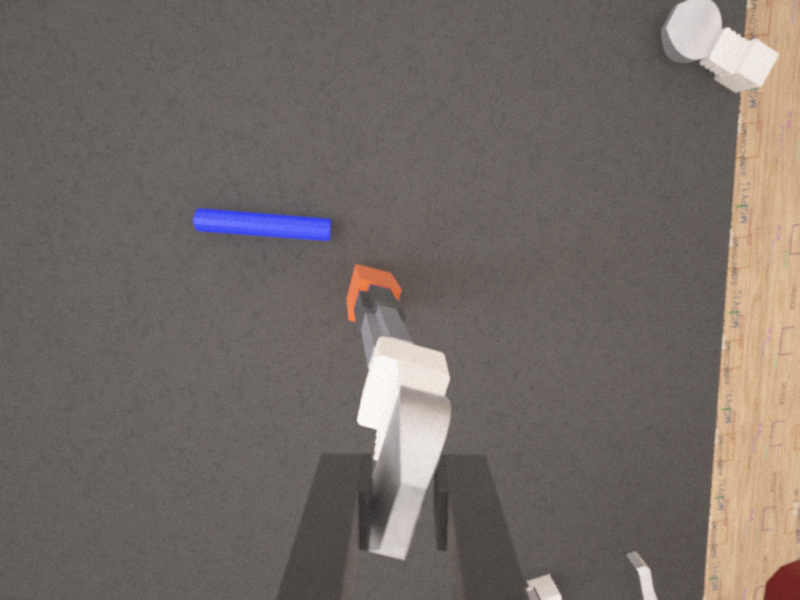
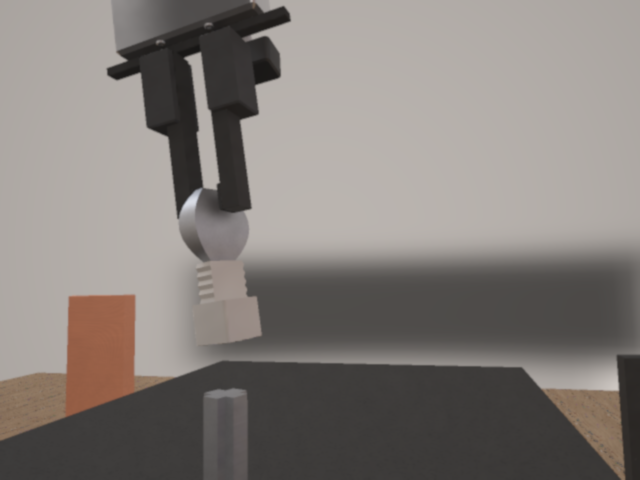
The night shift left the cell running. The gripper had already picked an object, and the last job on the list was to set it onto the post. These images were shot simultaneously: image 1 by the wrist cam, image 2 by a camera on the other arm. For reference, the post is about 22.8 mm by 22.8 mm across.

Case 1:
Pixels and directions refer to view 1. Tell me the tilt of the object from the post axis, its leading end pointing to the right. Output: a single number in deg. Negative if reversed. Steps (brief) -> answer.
Leading end at (403,375)
50 mm back along its center line: (402,436)
If it were straight, that would be at (424,434)
The difference has a component of 21.0 px to the left
At about 3.29 px/mm, that's 21.0 / 3.29 = 6.4 mm
Its back end leans asin(6.4 / 50) = 7° that way, so its leading end points to the right
=> +7
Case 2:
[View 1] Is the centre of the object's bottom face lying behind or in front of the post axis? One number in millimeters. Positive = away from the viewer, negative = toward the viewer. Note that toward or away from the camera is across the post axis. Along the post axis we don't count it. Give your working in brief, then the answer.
View 1: leading end at (403,375), post at (395,362)
View 2: leading end at (229,341), post at (225,393)
Let g be the gap along the axis, d the offset away from view 1's camera, and s the offset to the right in view 1
s ≈ 1.5 mm
In view 1 it looks 5.8 mm out along the axis: 0.35 g + 0.94 d - 0.01 s = 5.8
In view 2 it looks 28.6 mm out along the axis: 0.98 g - 0.21 d - 0.04 s = 28.6
Solving: g = 28.3 mm, d = -4.4 mm
=> -4.4
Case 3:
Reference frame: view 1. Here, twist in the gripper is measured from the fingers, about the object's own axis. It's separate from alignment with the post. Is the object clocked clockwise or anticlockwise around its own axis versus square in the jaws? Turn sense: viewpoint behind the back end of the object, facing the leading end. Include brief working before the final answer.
Across its leading end, its midline runs from (370,366) to (435,384)
Square in the fingers, that would run from (369,375) to (437,375)
So it's rolled about 16° clockwise
=> clockwise
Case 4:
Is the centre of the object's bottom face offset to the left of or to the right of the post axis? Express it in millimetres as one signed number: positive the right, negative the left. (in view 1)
+1.5
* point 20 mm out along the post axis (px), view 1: (400,378)
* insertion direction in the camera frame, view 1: [-0.12, -0.21, 0.97]
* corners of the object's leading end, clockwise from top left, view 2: (195,346), (229,339), (263,335), (229,343)
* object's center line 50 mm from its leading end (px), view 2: (219,255)
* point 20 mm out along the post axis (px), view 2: (225,357)
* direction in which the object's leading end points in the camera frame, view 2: [0.15, 0.98, -0.12]
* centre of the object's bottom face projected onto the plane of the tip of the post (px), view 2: (229,391)
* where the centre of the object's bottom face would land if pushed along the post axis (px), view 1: (395,353)
